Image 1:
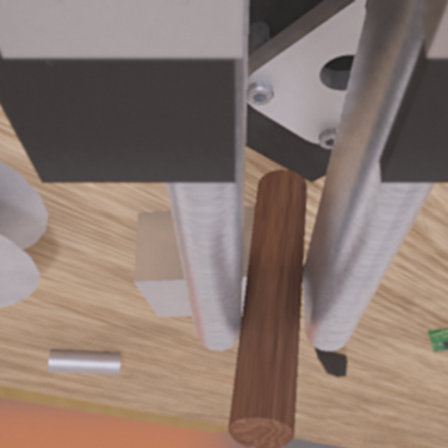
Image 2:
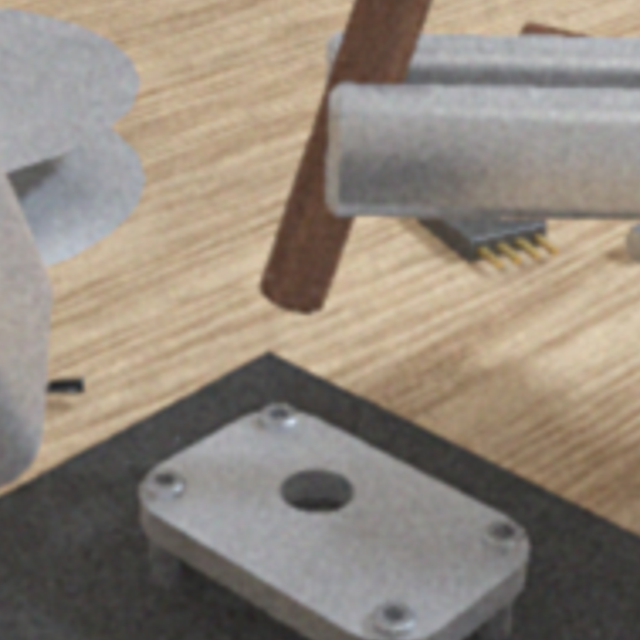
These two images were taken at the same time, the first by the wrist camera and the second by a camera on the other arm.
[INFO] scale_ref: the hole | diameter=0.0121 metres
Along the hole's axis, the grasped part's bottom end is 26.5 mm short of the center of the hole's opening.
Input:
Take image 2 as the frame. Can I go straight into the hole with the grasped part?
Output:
No. Swing the grasped part's rear end 17 degrees left and 7 degrees closer to the camera, pivoting on its tip. Shift the grasped part 5.1 mm right and 14.6 mm closer to the camera. Then guide it straight in.
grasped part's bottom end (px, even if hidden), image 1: (282, 186)
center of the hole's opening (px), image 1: (346, 73)
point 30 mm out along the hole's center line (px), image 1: (354, 189)
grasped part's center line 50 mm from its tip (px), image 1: (265, 385)
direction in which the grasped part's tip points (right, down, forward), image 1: [0.10, -0.79, 0.60]
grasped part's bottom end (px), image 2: (289, 300)
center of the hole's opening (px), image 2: (317, 490)
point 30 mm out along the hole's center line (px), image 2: (322, 328)
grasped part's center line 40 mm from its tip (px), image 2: (371, 63)
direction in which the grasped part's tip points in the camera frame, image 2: [-0.32, 0.86, 0.40]
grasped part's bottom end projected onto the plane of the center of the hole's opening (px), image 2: (287, 438)
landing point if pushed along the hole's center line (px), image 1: (279, 86)
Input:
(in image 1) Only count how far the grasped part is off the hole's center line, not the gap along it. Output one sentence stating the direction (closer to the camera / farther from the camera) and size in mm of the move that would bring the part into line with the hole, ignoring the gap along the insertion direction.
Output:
Move it 2.5 mm closer to the camera.
